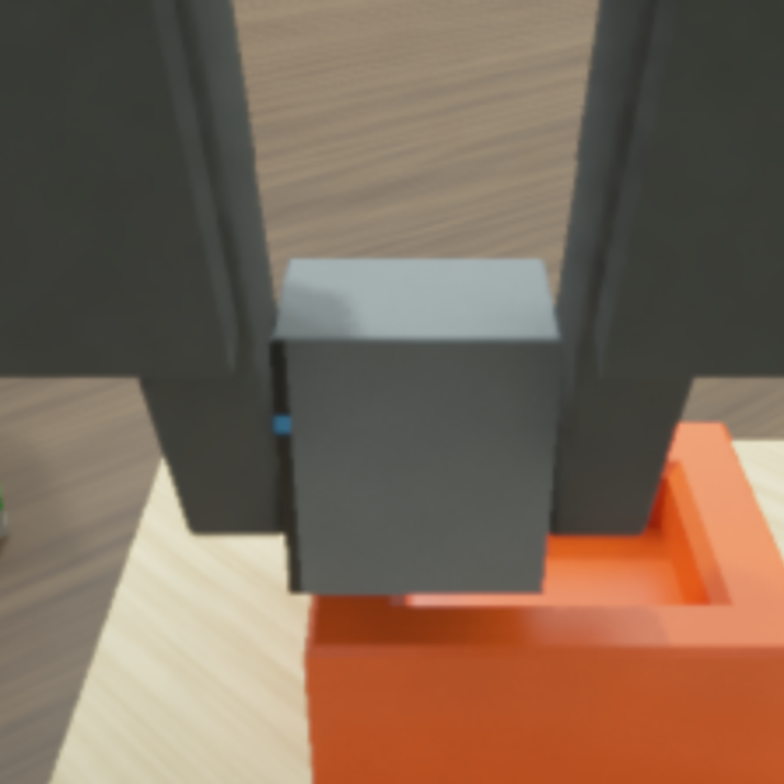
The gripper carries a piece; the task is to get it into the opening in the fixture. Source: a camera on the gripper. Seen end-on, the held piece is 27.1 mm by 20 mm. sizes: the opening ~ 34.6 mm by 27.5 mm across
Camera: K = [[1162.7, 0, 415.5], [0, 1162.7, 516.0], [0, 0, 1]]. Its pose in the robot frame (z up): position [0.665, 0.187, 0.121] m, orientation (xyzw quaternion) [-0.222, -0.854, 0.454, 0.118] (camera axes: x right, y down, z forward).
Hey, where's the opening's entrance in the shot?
(548, 526)

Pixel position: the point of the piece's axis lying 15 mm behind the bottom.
(416, 427)

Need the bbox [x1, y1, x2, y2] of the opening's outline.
[405, 467, 714, 595]

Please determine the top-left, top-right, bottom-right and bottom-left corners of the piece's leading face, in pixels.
(306, 496), (525, 496), (539, 594), (292, 594)

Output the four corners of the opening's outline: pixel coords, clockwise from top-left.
(407, 467), (669, 467), (714, 595), (405, 595)

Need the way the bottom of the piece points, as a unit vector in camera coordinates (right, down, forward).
[0.00, 0.83, 0.56]

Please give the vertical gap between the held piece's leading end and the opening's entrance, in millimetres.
4.1

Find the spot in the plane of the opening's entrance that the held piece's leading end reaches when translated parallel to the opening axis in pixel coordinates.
(416, 571)

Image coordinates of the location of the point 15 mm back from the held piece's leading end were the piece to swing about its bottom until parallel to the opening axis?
(416, 427)

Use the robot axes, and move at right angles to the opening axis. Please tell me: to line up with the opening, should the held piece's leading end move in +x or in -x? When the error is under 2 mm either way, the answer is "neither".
-x

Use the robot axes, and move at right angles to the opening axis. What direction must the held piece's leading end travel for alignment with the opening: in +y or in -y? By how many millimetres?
0.2 mm -y

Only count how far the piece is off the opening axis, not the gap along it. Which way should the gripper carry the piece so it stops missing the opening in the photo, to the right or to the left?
It should carry it to the right.

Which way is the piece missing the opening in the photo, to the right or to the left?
It's missing it to the left.

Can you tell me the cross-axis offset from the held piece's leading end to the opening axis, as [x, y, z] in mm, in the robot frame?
[-18.6, -0.2, 0.0]

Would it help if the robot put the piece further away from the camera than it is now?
Yes

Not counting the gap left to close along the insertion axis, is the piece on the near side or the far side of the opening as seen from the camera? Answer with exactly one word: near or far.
near

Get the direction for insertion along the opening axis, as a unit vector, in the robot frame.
[0.00, 0.00, -1.00]
